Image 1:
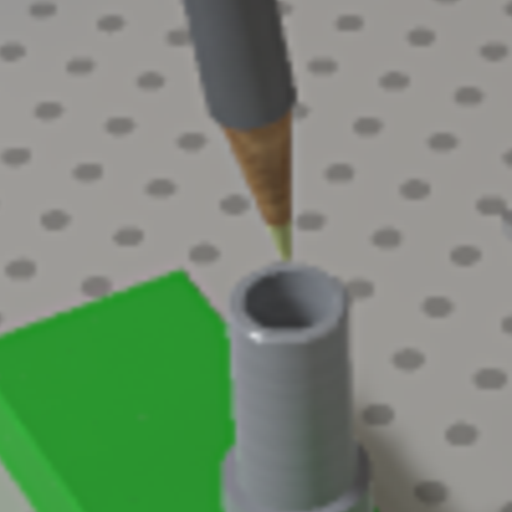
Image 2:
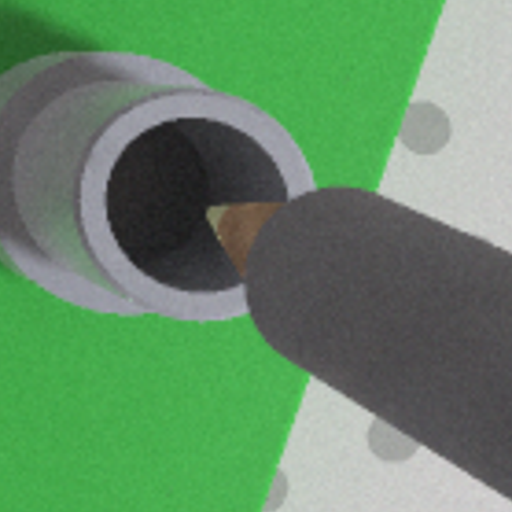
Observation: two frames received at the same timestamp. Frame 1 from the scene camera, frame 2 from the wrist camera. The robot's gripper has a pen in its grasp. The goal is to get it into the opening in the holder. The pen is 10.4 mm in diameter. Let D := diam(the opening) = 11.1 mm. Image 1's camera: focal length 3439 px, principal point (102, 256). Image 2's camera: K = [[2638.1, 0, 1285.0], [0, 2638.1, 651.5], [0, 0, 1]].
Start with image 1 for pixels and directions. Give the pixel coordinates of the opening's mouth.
(288, 300)
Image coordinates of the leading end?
(286, 258)
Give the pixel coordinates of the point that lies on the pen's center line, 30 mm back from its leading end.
(242, 58)
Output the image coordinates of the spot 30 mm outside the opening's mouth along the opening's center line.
(278, 102)
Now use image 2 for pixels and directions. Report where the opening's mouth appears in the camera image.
(199, 205)
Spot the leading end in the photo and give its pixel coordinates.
(215, 214)
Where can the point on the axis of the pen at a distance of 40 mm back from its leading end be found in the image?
(446, 337)
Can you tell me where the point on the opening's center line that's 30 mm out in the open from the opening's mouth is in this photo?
(305, 235)
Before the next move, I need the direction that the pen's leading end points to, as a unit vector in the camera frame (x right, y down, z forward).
[-0.60, -0.28, 0.75]
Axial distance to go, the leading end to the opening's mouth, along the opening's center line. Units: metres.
0.0064 m
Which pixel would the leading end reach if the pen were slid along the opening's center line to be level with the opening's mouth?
(195, 208)
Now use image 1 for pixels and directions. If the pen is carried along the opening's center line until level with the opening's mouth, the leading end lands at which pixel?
(288, 299)
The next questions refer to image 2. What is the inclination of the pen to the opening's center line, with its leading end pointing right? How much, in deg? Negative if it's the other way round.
-5
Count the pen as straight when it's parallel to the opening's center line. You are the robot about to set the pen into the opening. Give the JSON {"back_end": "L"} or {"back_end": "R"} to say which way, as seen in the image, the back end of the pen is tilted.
{"back_end": "R"}
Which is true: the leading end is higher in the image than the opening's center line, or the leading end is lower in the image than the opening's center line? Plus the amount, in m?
Lower, 0.0002 m
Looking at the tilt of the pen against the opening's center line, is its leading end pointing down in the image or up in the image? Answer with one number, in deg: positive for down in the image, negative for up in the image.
-6
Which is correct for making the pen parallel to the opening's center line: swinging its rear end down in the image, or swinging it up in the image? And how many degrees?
Up, 6°
